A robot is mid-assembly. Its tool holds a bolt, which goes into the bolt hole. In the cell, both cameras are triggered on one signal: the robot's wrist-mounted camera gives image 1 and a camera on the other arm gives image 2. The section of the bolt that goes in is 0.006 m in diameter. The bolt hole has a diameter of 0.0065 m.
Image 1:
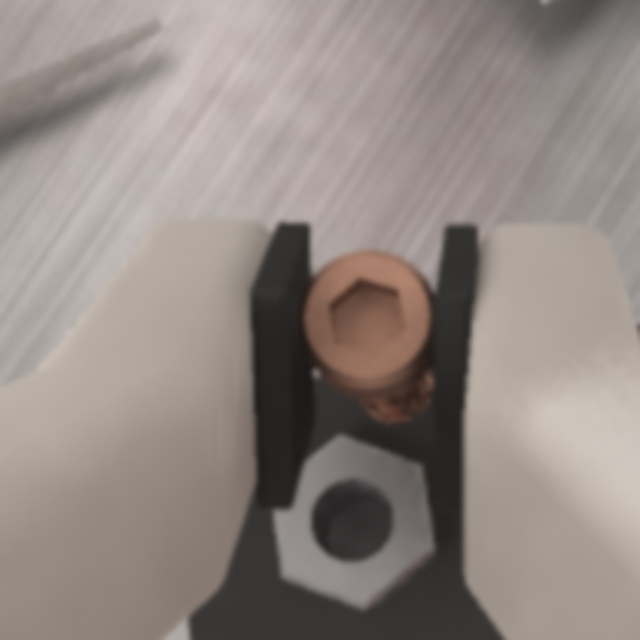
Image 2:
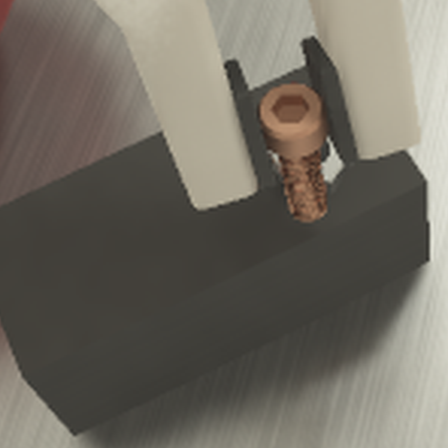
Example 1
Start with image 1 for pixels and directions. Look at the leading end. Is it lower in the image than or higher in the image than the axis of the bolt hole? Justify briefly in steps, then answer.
Leading end at (395, 386), bolt hole at (352, 520)
Gap along the axis ≈ 1.2 mm
Pushed straight in, it lands at (396, 389)
Its miss has a component of 131.3 px toward the top of the picture
Scale that way ≈ 12.73 px/mm
Offset = 131.3 / 12.73 = 10.3 mm
Final answer: Higher
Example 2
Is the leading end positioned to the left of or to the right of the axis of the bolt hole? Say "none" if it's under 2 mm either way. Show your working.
Leading end at (395, 386), bolt hole at (352, 520)
Gap along the axis ≈ 1.2 mm
Pushed straight in, it lands at (396, 389)
Its miss has a component of 43.0 px to the right
Scale that way ≈ 12.81 px/mm
Offset = 43.0 / 12.81 = 3.4 mm
Final answer: Right
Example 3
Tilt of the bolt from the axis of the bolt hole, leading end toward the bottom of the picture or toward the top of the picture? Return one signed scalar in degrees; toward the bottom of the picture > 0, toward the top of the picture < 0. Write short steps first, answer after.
Leading end at (395, 386)
20 mm back along its center line: (374, 334)
If it were straight, that would be at (377, 334)
The difference has a component of 0.1 px toward the bottom of the picture
At about 14.42 px/mm, that's 0.1 / 14.42 = 0.0 mm
Its back end leans asin(0.0 / 20) = 0° that way
Final answer: 0
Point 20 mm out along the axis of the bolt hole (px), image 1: (327, 488)
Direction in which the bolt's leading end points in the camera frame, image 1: [0.03, 0.22, 0.98]
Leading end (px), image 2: (308, 205)
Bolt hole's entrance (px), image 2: (310, 150)
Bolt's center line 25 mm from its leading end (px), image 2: (291, 111)
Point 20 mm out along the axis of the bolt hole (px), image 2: (296, 75)
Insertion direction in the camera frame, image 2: [0.06, 0.58, 0.81]
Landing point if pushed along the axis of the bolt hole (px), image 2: (309, 209)
